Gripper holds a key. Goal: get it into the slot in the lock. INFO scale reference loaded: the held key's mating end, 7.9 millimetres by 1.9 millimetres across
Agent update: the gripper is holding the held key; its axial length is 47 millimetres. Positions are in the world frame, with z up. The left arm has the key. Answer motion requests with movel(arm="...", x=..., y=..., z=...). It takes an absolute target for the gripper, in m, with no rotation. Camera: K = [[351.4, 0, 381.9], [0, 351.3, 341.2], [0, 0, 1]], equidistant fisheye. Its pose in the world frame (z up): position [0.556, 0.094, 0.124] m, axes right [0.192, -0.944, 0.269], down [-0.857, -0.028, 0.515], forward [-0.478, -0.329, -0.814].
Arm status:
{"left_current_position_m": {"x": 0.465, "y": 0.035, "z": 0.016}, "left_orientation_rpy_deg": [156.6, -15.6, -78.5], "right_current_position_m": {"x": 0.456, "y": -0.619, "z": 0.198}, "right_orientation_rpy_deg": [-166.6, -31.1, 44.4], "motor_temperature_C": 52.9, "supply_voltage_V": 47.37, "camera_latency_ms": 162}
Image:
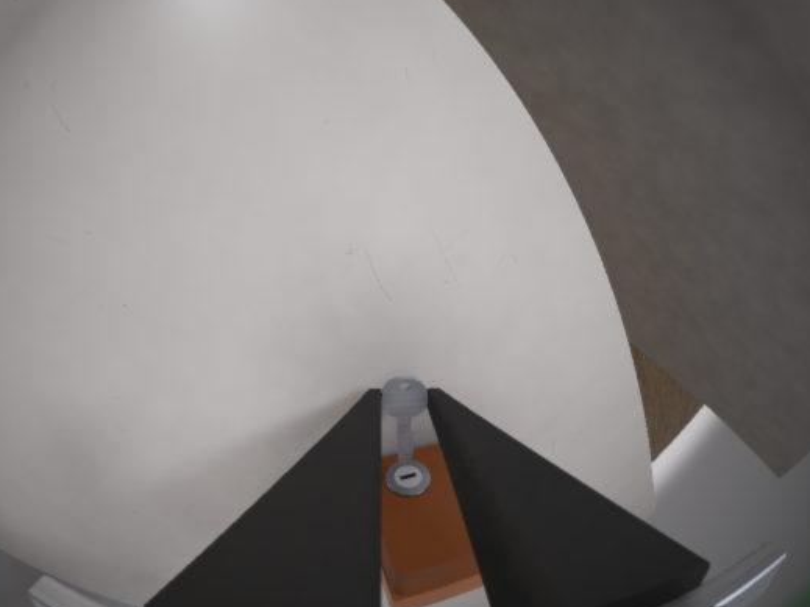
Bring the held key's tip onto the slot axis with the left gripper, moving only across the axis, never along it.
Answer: movel(arm="left", x=0.465, y=0.034, z=0.016)
